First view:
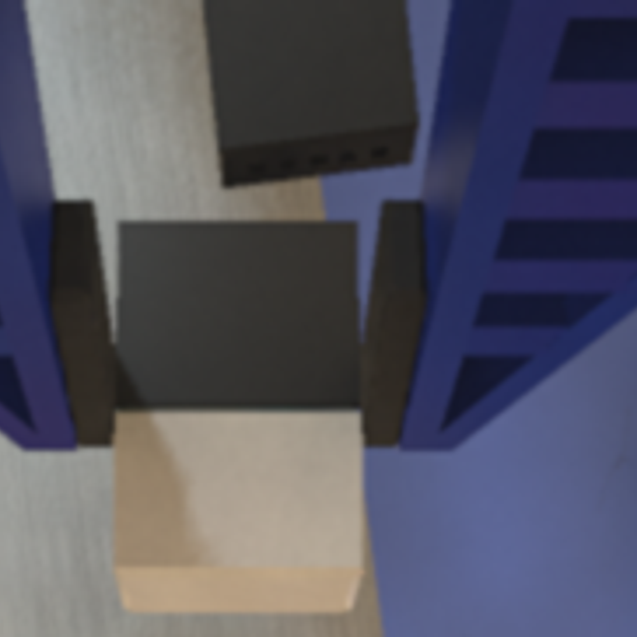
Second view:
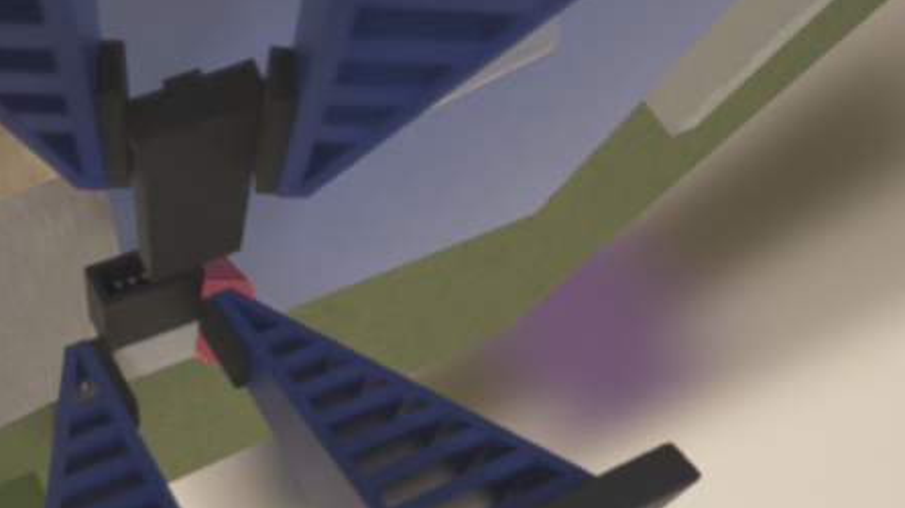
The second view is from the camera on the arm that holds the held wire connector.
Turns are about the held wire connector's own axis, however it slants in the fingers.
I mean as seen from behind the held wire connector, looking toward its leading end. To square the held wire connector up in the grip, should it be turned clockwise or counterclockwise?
Clockwise

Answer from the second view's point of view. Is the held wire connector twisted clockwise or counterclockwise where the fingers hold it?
Counterclockwise

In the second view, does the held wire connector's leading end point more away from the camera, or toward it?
Away

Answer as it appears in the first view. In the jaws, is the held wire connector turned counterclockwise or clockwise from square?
Clockwise

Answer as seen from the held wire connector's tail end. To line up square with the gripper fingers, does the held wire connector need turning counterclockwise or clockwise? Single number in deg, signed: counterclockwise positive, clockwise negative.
-24
